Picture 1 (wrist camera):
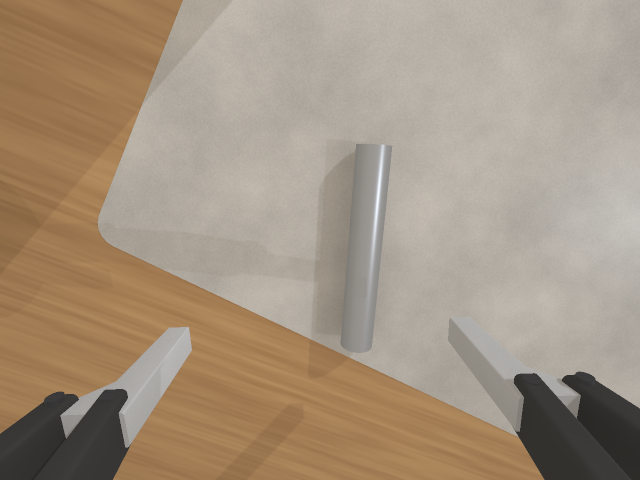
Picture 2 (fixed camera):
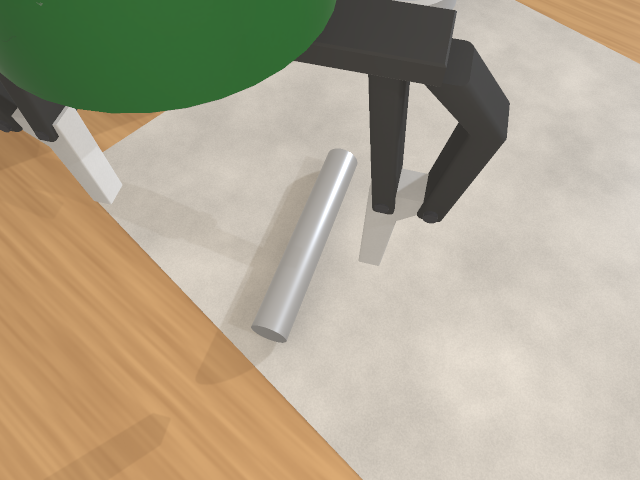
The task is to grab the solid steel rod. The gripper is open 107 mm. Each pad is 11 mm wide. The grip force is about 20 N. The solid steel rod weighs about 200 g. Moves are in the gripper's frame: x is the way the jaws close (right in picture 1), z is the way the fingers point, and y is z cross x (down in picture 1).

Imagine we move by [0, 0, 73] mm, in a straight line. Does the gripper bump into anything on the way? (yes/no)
yes

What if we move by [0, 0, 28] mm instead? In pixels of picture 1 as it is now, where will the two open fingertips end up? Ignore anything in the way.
[210, 309] and [426, 302]

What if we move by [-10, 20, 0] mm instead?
[173, 382] and [423, 373]

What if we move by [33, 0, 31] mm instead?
[277, 305] and [489, 297]

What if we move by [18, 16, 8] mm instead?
[241, 360] and [480, 351]

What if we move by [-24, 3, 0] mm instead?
[134, 348] and [391, 339]

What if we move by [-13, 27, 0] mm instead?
[166, 396] and [414, 386]

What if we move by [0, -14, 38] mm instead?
[213, 276] and [421, 268]

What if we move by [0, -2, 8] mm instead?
[196, 324] and [442, 315]
